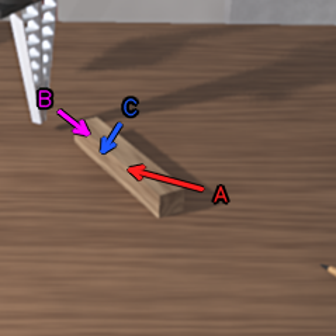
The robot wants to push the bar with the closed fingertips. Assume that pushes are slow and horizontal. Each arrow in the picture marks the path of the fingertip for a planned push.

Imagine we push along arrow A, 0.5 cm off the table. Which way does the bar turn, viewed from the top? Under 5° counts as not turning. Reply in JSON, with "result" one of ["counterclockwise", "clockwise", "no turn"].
{"result": "clockwise"}
